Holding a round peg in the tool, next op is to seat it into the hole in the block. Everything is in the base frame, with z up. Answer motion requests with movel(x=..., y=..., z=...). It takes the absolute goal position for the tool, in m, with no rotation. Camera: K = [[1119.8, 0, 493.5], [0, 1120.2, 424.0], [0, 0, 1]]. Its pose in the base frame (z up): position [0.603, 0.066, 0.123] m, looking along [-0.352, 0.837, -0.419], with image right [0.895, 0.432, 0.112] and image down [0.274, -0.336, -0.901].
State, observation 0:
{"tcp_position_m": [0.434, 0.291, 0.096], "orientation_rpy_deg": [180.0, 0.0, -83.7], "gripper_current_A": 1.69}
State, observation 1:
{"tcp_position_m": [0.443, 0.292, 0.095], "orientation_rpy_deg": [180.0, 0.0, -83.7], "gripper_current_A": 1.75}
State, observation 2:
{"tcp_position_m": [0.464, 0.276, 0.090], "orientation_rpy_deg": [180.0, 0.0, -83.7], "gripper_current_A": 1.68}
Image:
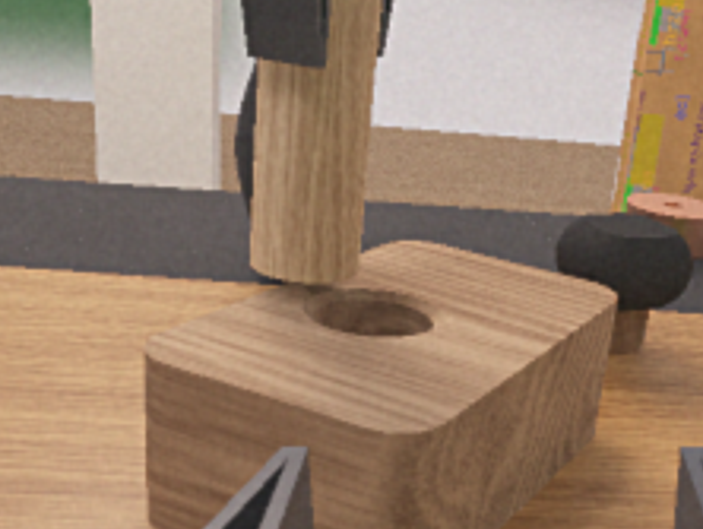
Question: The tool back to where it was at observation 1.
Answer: movel(x=0.443, y=0.292, z=0.095)
